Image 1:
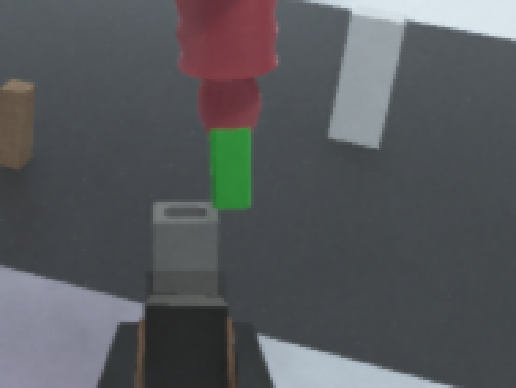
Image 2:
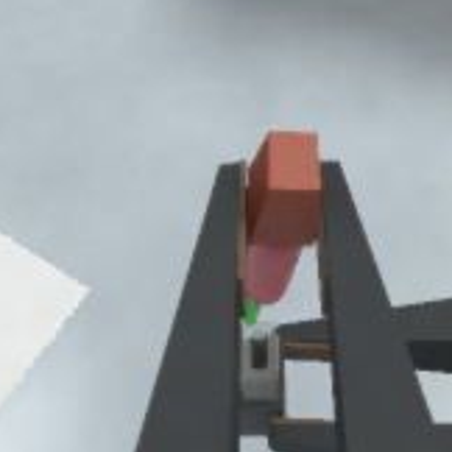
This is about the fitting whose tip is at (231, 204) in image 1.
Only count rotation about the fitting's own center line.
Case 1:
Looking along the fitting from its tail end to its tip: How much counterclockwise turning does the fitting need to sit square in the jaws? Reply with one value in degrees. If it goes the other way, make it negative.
0
